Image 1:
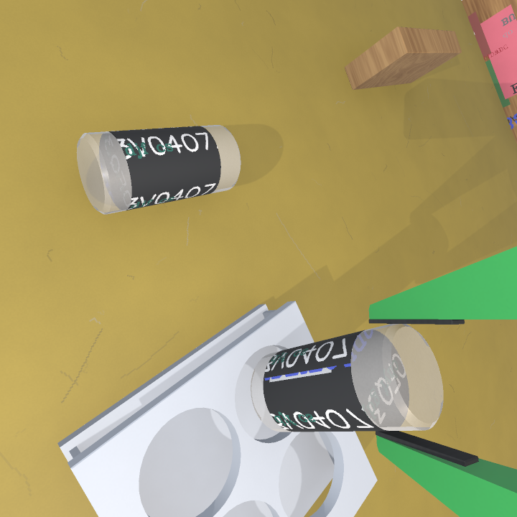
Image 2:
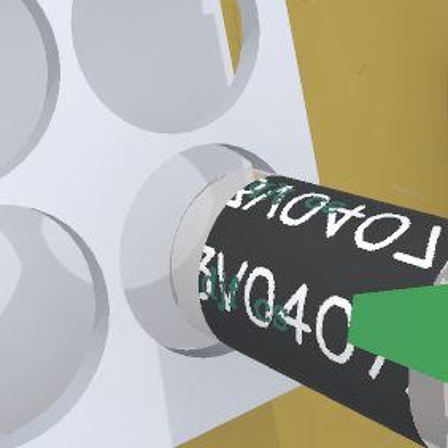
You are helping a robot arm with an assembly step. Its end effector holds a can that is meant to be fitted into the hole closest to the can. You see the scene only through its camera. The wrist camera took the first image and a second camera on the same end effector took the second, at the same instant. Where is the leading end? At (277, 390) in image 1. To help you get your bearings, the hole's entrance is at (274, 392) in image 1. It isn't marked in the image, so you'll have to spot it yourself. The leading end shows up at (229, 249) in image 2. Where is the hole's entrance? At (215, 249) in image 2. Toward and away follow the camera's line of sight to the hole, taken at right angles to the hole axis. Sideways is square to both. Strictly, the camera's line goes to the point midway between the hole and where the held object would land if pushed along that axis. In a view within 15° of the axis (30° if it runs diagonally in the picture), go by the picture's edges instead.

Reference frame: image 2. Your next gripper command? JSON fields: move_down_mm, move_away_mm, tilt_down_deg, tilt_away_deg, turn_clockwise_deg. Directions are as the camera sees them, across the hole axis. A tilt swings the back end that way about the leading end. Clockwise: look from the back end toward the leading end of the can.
{"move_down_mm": 0.8, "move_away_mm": -1.3, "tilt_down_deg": -5, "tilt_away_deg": -11, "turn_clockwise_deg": 0}
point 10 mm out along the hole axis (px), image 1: (287, 395)
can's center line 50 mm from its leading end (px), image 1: (363, 379)
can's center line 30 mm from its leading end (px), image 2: (339, 290)
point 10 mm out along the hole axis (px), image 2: (241, 256)
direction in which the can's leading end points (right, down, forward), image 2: [-0.63, -0.09, 0.77]
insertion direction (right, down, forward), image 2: [-0.50, 0.05, 0.86]
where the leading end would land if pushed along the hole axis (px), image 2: (220, 247)
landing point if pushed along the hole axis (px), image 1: (272, 389)
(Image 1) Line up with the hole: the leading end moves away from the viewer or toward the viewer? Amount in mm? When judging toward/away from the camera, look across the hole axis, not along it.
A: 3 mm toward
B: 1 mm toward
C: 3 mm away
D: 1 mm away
D
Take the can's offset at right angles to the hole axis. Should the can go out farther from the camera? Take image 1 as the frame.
Yes
